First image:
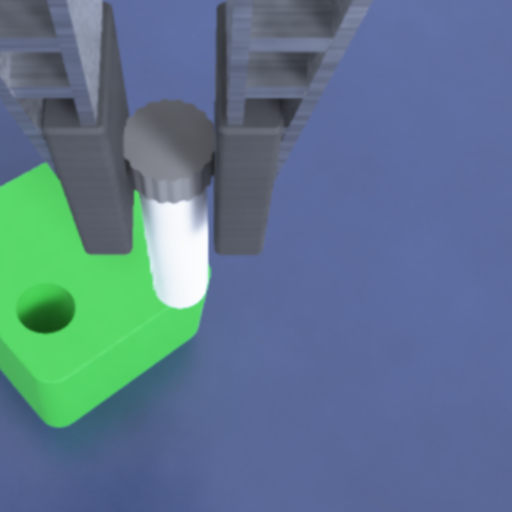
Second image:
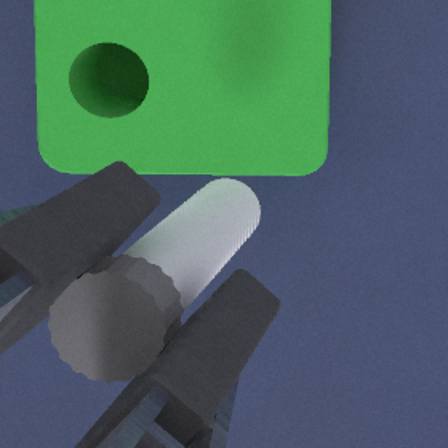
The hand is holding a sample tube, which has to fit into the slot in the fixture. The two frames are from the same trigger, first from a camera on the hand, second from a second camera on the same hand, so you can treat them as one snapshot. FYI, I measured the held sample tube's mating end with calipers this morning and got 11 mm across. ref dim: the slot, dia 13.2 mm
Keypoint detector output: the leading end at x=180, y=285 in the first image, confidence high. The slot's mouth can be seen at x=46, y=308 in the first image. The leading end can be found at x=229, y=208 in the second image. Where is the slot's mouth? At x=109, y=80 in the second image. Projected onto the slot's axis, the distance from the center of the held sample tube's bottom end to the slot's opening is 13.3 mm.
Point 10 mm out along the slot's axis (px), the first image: x=42, y=283
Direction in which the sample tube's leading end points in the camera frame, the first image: [0.00, 0.29, 0.96]
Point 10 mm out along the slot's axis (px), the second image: x=96, y=88
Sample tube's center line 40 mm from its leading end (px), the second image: x=138, y=297
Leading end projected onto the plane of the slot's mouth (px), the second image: x=235, y=190
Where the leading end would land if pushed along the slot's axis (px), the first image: x=174, y=317
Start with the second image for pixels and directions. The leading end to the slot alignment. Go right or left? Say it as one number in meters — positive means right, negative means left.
-0.0203
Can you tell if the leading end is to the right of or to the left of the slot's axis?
Right
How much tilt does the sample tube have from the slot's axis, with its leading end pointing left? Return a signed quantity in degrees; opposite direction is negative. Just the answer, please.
-11
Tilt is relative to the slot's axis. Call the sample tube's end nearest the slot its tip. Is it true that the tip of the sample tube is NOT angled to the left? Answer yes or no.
yes
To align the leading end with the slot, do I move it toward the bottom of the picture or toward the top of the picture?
Up
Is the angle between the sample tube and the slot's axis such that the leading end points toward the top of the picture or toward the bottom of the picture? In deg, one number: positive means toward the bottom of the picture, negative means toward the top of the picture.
-1
